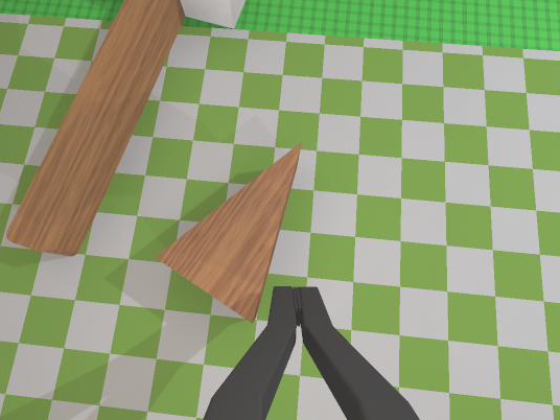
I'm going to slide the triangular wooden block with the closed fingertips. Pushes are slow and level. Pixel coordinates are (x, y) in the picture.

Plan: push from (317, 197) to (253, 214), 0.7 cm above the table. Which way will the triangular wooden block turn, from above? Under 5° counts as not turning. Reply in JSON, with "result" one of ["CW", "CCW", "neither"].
{"result": "CCW"}
